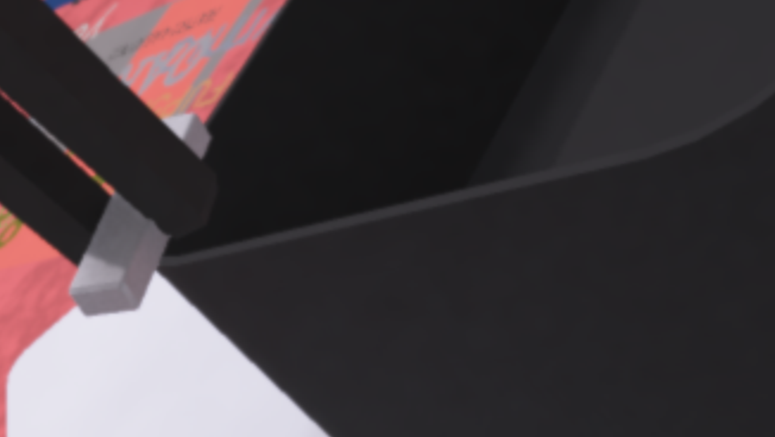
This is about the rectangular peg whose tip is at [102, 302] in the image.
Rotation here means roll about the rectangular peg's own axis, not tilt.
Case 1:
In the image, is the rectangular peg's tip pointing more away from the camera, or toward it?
Toward
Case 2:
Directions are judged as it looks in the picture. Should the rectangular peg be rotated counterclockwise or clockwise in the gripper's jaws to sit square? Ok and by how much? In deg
Counterclockwise, 18.3°
